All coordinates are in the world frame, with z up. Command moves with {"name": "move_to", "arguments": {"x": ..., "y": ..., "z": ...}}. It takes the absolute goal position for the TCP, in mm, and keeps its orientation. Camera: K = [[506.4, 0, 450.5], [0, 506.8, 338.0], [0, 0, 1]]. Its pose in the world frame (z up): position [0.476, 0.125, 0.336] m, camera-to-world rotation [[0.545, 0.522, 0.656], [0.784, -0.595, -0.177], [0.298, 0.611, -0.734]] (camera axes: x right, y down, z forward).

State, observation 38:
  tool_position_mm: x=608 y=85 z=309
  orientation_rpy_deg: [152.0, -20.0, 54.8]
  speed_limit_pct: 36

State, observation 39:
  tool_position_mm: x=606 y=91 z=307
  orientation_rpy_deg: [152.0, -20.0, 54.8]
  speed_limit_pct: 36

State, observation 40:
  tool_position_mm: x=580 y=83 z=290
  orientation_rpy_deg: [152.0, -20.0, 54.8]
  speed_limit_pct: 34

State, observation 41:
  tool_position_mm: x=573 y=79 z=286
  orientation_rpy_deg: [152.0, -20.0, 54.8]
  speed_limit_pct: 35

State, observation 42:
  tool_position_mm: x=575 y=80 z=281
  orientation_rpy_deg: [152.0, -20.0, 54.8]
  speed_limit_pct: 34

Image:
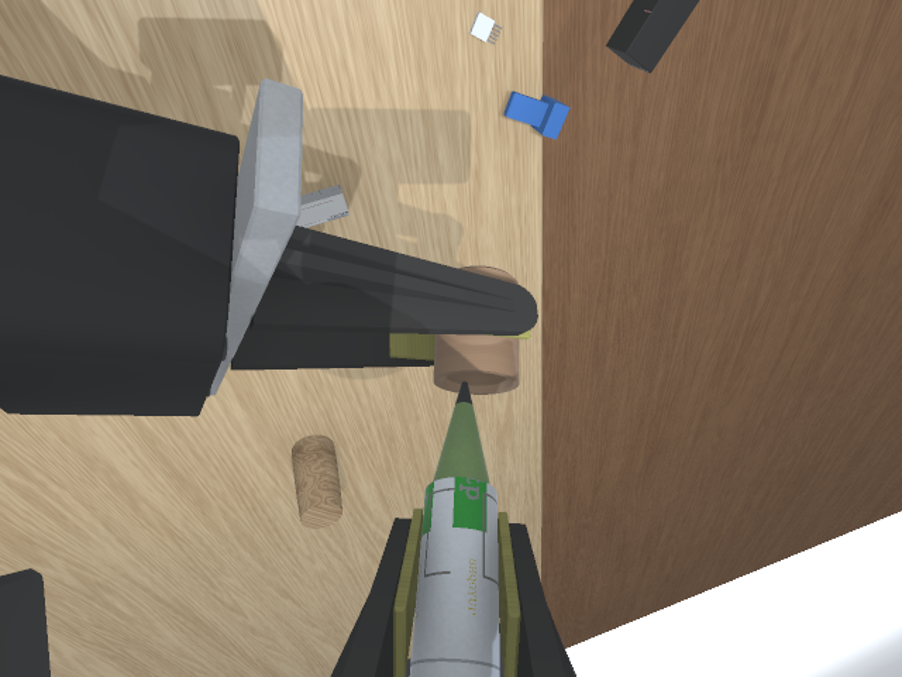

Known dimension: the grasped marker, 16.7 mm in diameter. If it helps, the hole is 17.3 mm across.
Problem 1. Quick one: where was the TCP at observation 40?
x=580 y=83 z=290
